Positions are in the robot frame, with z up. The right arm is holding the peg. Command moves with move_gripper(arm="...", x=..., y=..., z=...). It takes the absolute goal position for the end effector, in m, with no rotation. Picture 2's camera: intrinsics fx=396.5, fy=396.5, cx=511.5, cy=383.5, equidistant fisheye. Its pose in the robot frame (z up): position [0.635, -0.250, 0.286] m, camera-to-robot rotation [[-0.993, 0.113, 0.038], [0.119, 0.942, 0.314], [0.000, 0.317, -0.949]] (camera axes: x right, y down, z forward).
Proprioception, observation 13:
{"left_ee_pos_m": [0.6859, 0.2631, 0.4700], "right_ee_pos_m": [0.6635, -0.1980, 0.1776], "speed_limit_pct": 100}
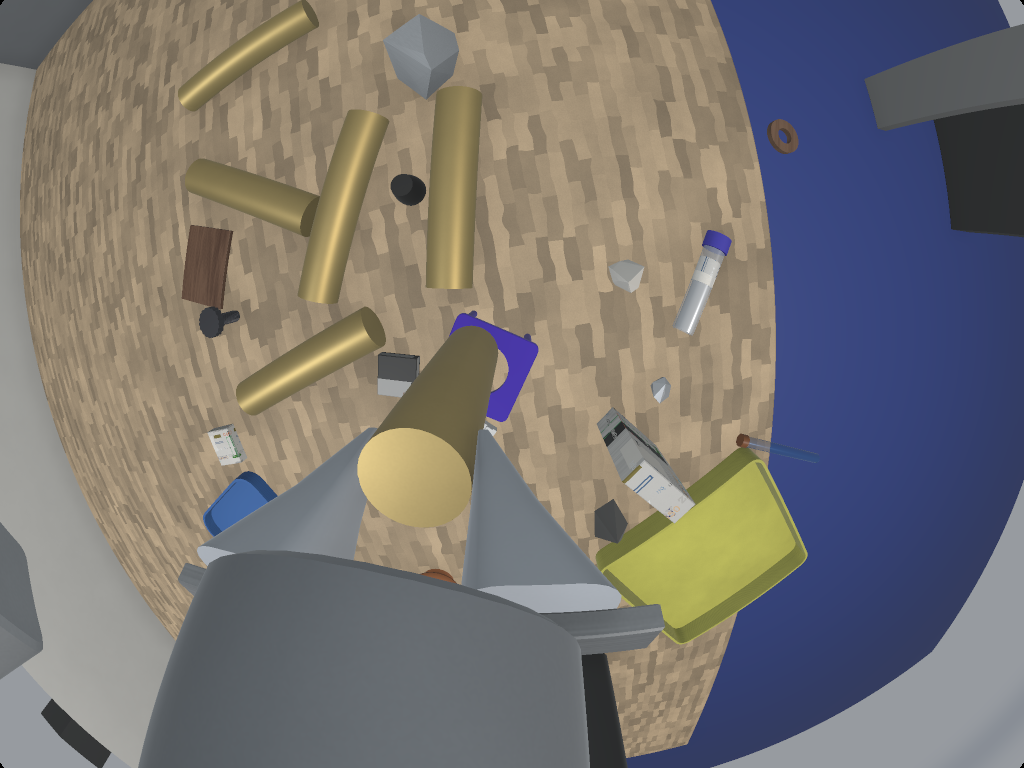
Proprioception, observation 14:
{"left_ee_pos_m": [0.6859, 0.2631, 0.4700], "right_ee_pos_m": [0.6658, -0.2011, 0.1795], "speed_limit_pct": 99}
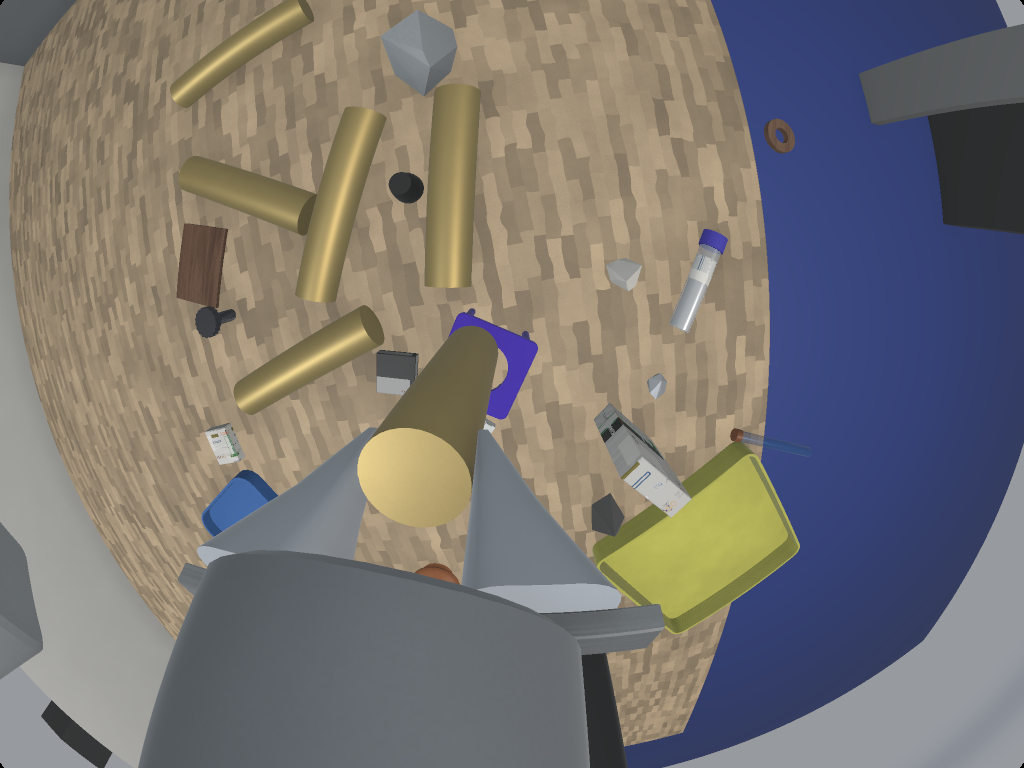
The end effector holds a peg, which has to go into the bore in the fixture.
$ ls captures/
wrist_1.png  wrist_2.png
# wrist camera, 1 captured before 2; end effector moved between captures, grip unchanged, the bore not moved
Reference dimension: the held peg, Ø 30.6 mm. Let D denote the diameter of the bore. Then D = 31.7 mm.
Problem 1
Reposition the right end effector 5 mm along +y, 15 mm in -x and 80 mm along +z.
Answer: move_gripper(arm="right", x=0.6508, y=-0.1961, z=0.2595)
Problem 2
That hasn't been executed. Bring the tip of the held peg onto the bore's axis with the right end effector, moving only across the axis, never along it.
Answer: move_gripper(arm="right", x=0.6623, y=-0.1887, z=0.1795)
